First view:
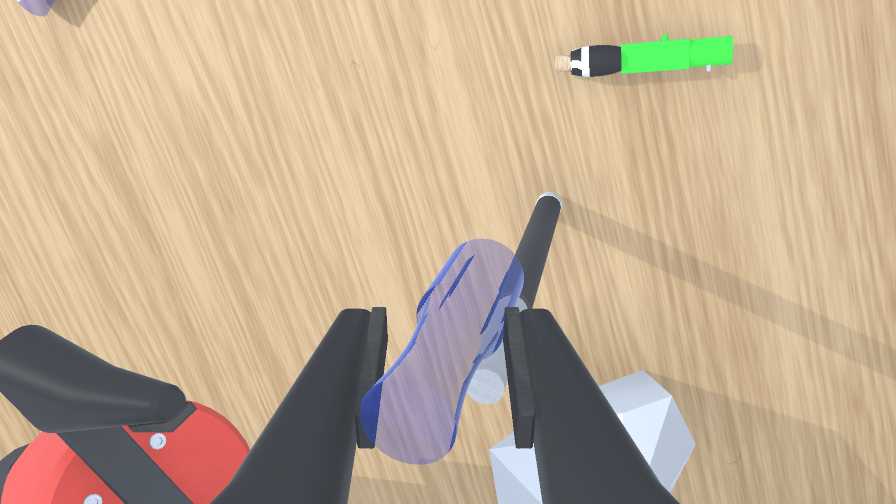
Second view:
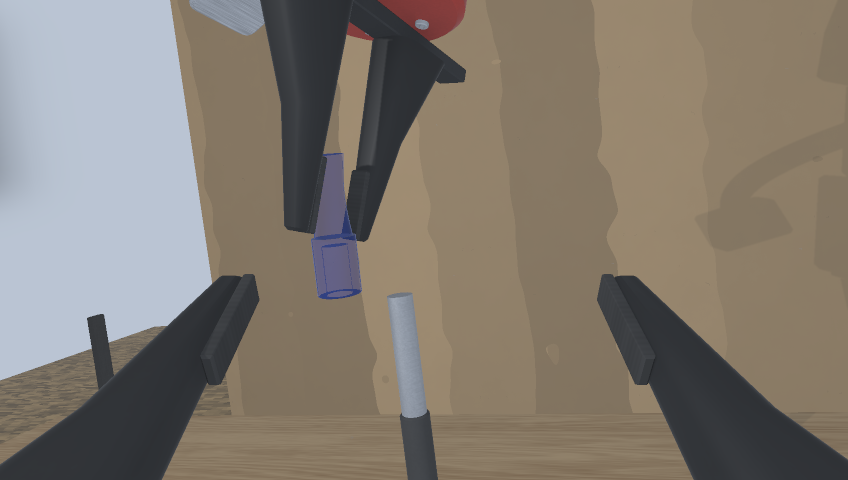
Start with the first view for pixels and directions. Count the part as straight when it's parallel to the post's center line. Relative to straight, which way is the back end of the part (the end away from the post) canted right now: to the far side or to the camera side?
Far side
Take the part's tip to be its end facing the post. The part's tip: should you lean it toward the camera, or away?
away
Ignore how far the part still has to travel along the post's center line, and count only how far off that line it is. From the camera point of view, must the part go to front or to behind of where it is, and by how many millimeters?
To behind, 23.8 mm
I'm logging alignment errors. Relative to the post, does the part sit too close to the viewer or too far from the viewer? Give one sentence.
It sits too close to the viewer.
